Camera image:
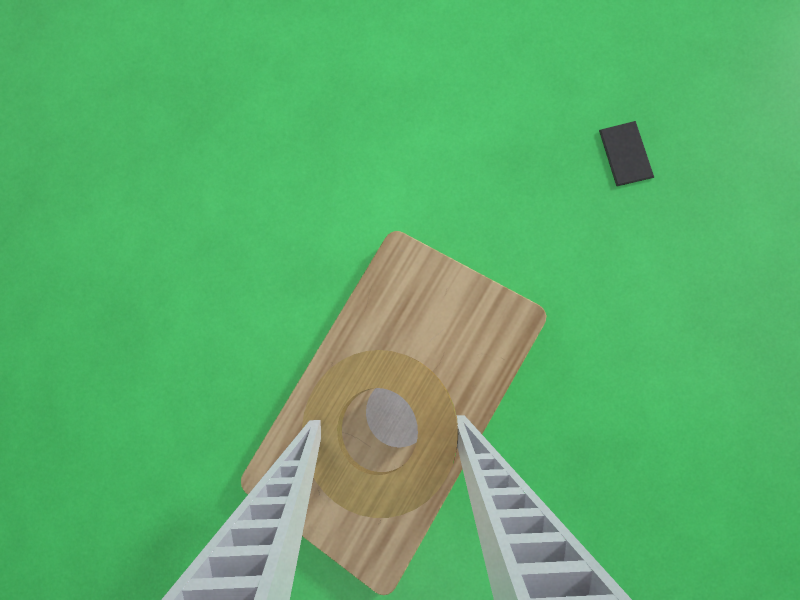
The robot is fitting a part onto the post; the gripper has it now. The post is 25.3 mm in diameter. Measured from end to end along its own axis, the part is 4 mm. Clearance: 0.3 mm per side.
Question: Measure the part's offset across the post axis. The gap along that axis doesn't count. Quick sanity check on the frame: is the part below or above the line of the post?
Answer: Below
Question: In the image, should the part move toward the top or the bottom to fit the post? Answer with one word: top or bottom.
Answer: top
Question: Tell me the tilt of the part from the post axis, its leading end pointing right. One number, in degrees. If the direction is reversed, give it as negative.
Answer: 3
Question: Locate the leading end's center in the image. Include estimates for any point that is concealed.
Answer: (380, 429)
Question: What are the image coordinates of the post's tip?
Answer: (398, 412)
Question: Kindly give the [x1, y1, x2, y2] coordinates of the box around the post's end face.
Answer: [366, 378, 431, 447]
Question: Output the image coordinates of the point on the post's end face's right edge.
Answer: (431, 412)
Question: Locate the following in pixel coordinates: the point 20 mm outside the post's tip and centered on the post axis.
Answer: (389, 418)
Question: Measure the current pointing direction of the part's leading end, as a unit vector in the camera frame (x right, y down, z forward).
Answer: [0.20, 0.20, 0.96]
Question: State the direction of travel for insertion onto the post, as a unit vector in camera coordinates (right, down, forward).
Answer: [0.15, 0.16, 0.97]
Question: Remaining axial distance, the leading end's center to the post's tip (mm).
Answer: Can't tell exactly from nearly end-on: about 19 to 36 mm. A look from the side would settle it.
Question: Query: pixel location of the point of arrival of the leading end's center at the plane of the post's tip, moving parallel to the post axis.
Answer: (392, 420)
